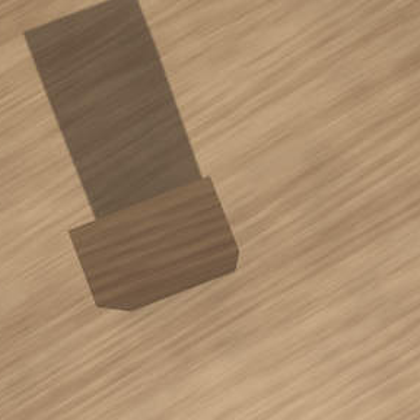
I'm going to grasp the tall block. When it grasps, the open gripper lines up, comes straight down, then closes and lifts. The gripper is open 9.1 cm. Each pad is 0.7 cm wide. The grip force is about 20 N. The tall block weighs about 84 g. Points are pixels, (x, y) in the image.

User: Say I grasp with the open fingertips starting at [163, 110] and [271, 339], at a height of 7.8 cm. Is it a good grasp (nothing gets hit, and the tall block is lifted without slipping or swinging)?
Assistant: Yes
